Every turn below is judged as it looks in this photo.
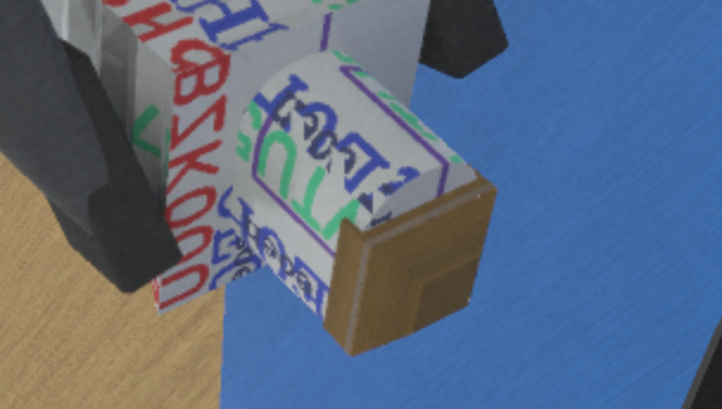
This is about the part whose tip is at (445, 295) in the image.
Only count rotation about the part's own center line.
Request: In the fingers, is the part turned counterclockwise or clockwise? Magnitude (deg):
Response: clockwise, 15°
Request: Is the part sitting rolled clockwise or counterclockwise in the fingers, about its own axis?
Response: clockwise
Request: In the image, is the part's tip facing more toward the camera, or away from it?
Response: toward
